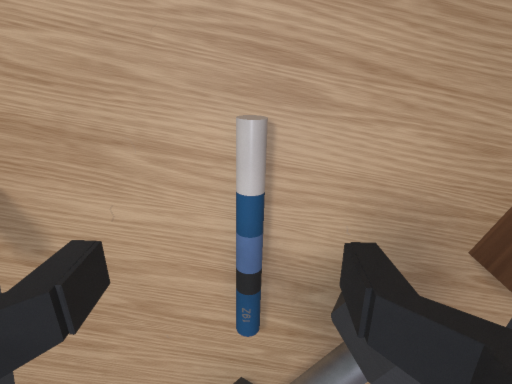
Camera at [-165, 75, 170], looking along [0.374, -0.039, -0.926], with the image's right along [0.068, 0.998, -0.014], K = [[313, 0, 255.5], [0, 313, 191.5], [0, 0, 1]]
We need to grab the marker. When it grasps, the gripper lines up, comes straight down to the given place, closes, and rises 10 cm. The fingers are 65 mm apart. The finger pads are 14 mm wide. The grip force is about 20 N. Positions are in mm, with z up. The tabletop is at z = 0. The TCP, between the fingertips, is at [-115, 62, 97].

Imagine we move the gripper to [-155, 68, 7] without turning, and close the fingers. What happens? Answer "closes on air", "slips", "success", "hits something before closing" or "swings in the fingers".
closes on air

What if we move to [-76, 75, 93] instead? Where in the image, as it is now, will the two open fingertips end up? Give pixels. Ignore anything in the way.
[179, 350] and [373, 352]

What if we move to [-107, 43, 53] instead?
[116, 218] and [270, 219]
